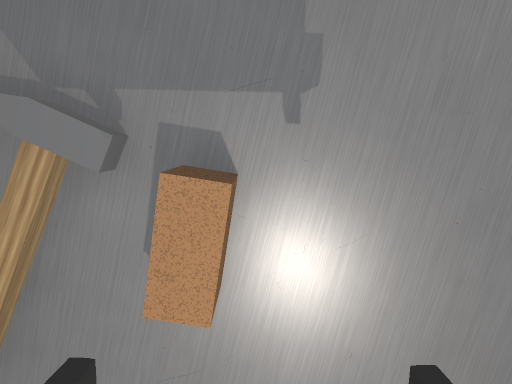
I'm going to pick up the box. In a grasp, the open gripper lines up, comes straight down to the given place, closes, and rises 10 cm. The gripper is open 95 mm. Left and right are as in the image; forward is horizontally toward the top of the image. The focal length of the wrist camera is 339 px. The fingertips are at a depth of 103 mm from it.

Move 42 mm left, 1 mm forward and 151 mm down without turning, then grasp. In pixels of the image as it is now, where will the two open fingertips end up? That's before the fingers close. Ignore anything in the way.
(135, 235) and (262, 238)

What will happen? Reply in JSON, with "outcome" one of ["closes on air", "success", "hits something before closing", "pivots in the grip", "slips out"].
{"outcome": "success"}

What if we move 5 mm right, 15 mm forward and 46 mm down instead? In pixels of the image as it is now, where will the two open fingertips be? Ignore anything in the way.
(156, 269) and (376, 274)

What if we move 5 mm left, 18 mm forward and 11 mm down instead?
(91, 301) and (381, 307)

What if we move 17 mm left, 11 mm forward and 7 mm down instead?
(51, 328) and (348, 334)
